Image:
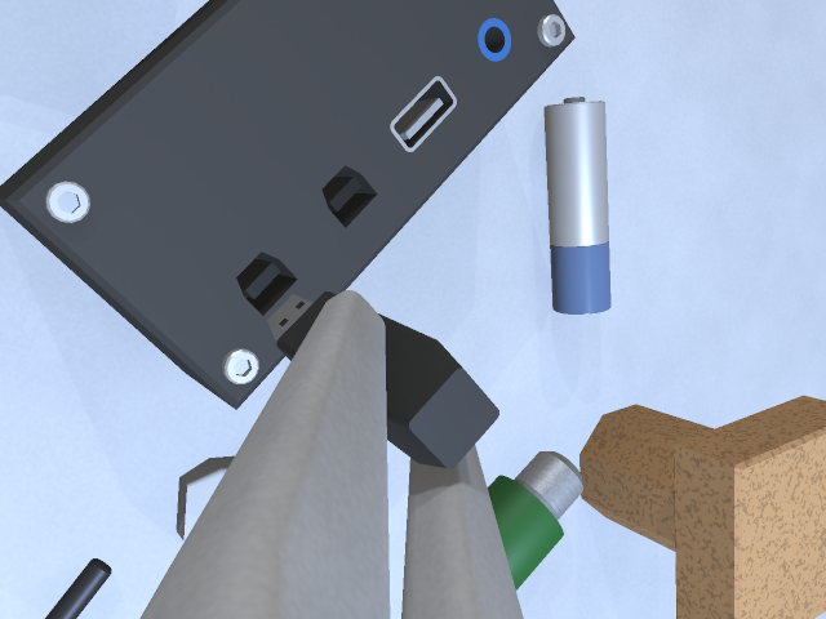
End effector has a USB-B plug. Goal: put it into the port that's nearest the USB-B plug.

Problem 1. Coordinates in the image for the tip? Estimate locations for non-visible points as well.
(295, 322)
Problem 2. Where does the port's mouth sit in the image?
(265, 281)
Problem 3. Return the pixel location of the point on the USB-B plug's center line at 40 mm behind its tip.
(413, 394)
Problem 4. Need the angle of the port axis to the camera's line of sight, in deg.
22°
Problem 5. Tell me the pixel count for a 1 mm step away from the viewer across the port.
5.8
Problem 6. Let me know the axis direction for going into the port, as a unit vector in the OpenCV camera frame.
[-0.52, -0.14, 0.84]
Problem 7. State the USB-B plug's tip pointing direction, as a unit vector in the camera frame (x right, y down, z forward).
[-0.46, -0.19, 0.87]
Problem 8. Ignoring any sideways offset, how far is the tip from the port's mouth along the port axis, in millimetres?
9 mm
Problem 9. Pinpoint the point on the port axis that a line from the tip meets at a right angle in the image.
(285, 287)
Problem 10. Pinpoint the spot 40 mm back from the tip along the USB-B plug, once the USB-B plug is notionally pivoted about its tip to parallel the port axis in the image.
(433, 375)
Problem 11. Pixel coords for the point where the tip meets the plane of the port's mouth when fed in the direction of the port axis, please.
(273, 314)
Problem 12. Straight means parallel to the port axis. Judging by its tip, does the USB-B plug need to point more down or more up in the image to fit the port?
down
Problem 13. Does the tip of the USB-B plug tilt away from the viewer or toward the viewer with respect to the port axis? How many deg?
Away, 2°
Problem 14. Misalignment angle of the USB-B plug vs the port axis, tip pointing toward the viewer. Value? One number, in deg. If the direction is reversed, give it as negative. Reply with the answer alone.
-2
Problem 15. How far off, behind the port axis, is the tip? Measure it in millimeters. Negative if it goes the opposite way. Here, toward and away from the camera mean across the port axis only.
3
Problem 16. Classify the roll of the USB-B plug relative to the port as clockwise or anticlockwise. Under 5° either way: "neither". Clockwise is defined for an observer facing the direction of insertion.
neither
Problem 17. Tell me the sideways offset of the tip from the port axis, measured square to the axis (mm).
6 mm
